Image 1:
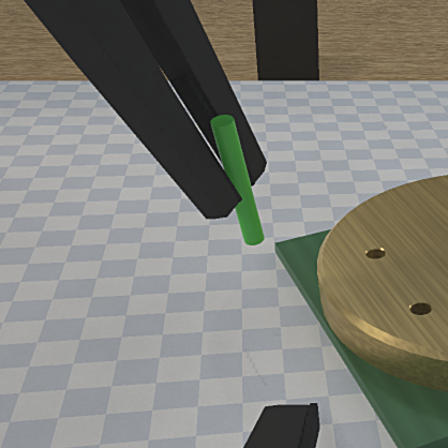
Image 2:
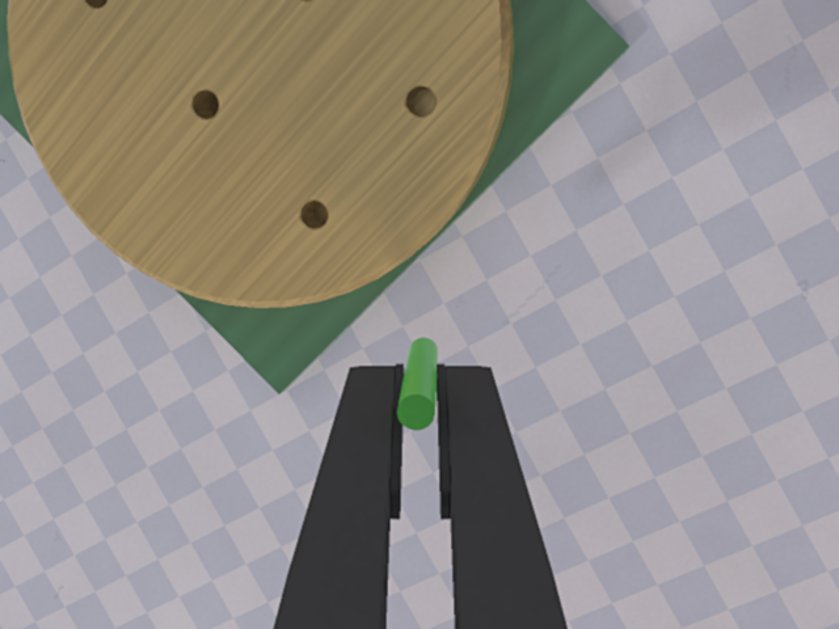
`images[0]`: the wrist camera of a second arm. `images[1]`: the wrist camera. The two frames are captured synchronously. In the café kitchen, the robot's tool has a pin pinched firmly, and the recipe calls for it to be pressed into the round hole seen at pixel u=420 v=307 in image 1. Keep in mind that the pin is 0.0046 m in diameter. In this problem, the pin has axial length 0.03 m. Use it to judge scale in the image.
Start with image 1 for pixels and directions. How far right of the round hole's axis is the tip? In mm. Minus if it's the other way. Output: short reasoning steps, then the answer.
Tip at x=254, y=239, round hole at x=420, y=307
Gap along the axis ≈ 12.2 mm
Pushed straight in, it lands at x=262, y=284
Its miss has a component of 154.7 px left
Scale that way ≈ 4.36 px/mm
Offset = 154.7 / 4.36 = 35.5 mm
=> -35.5

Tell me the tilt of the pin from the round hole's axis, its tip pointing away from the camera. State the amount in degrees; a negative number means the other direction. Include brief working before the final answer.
If it were straight, the pin would be seen about 61° from end-on
It's seen about 54° from end-on
Its rear end leans 61 - 54 = 7° towards the camera, so its tip points away from the camera
=> 7

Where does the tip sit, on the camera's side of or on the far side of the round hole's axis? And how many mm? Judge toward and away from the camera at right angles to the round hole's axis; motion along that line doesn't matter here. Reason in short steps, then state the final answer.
Tip at x=254, y=239, round hole at x=420, y=307
Gap along the axis ≈ 12.2 mm
Pushed straight in, it lands at x=262, y=284
Its miss has a component of 39.5 px away from the camera
Scale that way ≈ 2.44 px/mm
Offset = 39.5 / 2.44 = 16.2 mm
=> Far side, 16.2 mm

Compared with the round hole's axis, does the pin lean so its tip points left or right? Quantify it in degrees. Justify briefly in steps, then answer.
Tip at x=254, y=239
20 mm back along its center line: x=233, y=162
If it were straight, that would be at x=239, y=156
The difference has a component of 5.3 px left
At about 4.88 px/mm, that's 5.3 / 4.88 = 1.1 mm
Its rear end leans asin(1.1 / 20) = 3° that way, so its tip points right
=> Right, 3 degrees
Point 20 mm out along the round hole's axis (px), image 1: x=418, y=230
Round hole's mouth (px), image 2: x=420, y=101
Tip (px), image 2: x=423, y=351
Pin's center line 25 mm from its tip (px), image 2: x=417, y=400
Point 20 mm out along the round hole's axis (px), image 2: x=395, y=94
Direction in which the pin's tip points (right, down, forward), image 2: [0.03, -0.19, 0.98]
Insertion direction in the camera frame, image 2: [0.17, -0.20, 0.96]
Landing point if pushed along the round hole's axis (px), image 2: x=435, y=333
